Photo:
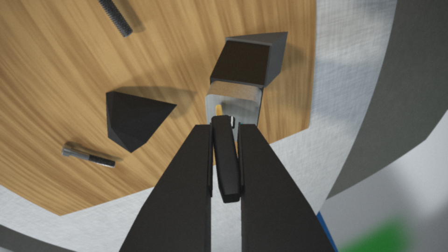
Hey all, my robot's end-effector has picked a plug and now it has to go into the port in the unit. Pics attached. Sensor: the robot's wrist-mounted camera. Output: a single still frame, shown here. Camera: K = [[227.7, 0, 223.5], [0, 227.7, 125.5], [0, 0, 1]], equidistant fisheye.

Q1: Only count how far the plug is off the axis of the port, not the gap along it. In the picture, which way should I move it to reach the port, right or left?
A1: right
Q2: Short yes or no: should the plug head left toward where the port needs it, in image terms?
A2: No
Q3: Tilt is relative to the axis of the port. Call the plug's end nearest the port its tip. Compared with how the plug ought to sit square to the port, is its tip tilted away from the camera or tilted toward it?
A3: Away from the camera
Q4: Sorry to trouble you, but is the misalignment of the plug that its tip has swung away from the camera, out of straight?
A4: Yes
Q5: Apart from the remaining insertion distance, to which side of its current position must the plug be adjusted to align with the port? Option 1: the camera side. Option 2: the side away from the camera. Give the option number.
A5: 2
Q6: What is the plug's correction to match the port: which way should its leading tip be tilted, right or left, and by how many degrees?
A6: Right, 19.2 degrees
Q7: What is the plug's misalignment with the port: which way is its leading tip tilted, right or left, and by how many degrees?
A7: Left, 19.2 degrees
